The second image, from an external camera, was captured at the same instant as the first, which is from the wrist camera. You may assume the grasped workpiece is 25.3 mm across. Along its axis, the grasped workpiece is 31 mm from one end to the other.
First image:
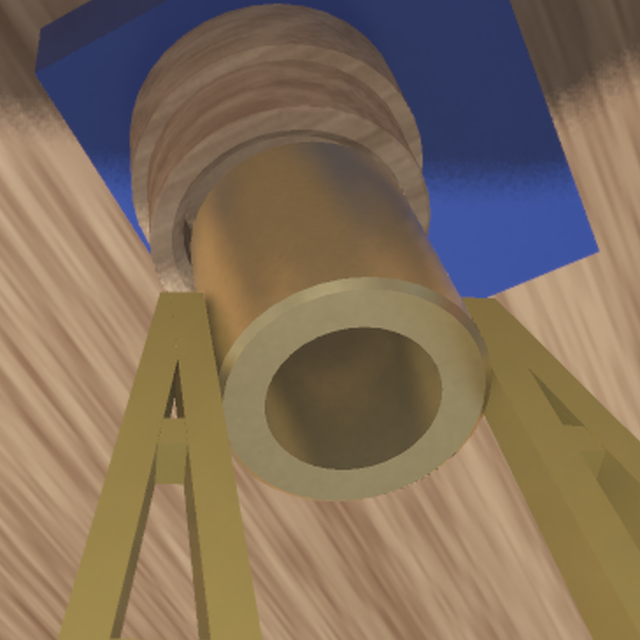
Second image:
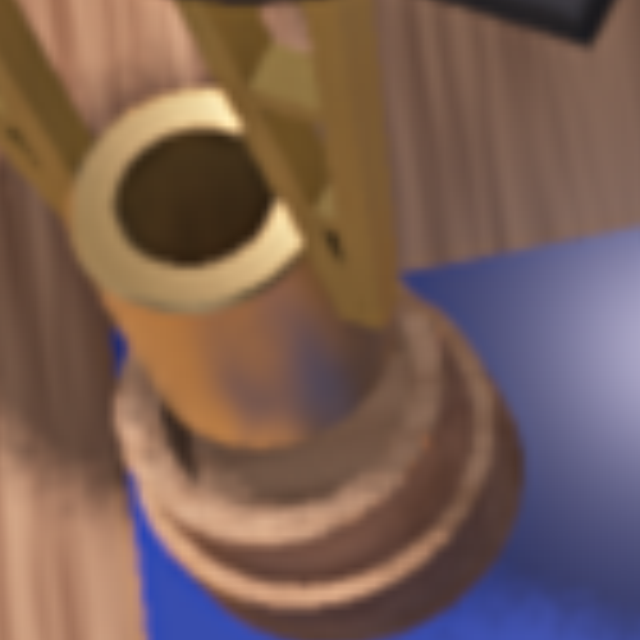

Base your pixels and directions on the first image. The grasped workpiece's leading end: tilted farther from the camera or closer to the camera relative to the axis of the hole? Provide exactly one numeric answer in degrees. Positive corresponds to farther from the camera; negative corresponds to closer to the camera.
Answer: 4
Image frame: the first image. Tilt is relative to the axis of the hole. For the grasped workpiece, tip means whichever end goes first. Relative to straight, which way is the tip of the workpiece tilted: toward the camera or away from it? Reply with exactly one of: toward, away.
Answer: away
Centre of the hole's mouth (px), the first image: (288, 236)
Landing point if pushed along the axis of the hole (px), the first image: (292, 213)
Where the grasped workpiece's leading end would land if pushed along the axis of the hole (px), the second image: (291, 363)
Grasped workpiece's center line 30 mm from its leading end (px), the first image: (351, 396)
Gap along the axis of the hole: 7 mm
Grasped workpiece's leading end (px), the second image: (272, 337)
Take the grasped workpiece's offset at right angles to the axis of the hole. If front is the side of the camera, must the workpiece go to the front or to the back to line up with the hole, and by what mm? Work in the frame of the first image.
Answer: To the back, 3 mm.
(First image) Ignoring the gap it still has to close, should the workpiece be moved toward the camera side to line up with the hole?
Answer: No
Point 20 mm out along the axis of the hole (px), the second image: (223, 316)
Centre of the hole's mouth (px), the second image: (279, 390)
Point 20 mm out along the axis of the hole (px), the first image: (313, 334)
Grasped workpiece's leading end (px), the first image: (300, 244)
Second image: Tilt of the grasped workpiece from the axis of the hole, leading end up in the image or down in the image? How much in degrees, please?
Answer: Down, 4°
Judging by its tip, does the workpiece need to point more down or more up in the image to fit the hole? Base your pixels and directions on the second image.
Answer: up
